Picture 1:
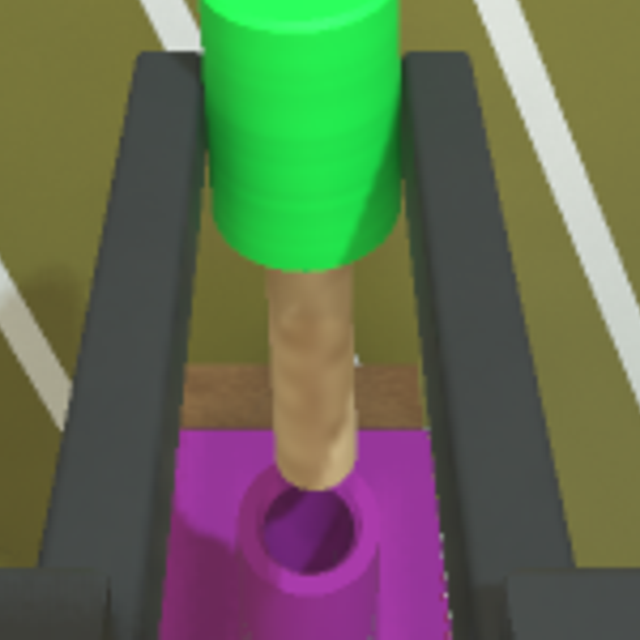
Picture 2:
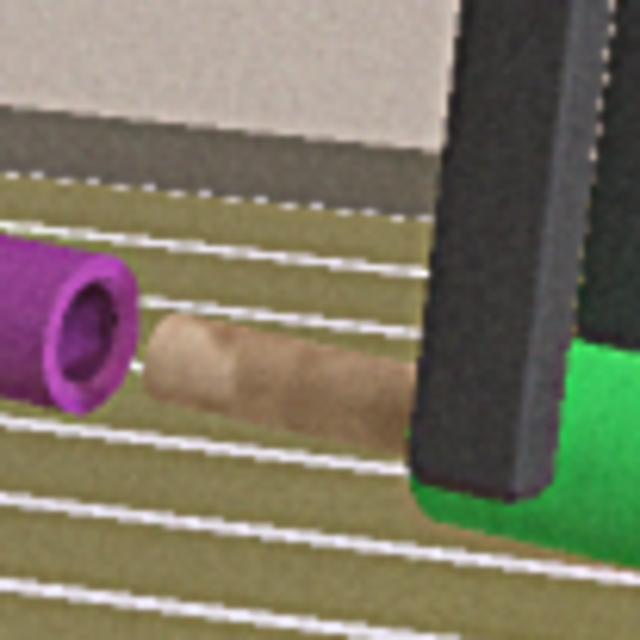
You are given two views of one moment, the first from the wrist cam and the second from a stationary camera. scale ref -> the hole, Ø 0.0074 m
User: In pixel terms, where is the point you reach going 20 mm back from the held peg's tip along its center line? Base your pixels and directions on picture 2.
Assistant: [411, 411]
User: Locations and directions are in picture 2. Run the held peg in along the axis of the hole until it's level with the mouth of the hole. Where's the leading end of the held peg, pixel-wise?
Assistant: [88, 340]
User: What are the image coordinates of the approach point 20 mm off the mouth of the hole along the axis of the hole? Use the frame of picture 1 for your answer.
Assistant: [309, 327]
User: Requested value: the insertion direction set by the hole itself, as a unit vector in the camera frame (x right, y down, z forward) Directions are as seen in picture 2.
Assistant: [-0.70, -0.27, 0.66]
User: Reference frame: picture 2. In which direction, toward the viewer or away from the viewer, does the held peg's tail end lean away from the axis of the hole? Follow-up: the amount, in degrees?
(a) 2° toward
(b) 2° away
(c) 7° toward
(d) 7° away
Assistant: b
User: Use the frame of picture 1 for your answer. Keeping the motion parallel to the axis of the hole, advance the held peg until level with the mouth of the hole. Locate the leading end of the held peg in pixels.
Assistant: [315, 517]
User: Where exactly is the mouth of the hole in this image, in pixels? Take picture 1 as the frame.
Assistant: [308, 521]
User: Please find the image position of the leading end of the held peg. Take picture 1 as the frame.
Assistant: [315, 452]
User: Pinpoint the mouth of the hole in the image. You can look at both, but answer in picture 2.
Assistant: [93, 335]
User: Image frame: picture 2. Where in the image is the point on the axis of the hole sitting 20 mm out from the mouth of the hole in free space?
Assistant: [327, 383]
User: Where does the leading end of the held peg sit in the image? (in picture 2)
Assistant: [168, 357]
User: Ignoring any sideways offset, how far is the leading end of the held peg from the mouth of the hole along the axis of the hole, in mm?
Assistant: 7 mm
